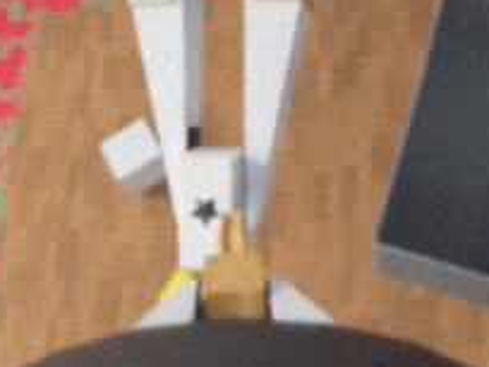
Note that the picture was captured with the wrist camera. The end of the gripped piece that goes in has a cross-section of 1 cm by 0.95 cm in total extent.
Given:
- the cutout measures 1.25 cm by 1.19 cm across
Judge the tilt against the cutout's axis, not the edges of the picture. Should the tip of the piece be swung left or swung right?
It should be swung right.

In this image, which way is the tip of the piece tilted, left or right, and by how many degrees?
Left, 15.1 degrees

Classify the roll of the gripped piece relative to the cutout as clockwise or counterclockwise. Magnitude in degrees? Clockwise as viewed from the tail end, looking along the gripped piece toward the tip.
counterclockwise, 1.2°

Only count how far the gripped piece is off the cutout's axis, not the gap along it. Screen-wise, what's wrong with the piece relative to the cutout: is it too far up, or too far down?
It's too far down on the screen.

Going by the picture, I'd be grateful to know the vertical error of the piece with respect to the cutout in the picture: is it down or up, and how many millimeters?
Down, 3.2 mm

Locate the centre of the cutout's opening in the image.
(205, 211)

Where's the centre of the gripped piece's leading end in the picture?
(231, 223)

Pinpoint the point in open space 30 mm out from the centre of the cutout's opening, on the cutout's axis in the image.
(176, 231)

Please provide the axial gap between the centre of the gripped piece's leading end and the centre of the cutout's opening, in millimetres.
1.2 mm

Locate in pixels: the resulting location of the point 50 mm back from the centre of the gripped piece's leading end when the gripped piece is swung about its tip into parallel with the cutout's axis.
(183, 264)

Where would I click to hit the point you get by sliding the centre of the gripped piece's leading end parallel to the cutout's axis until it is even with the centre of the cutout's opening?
(232, 222)
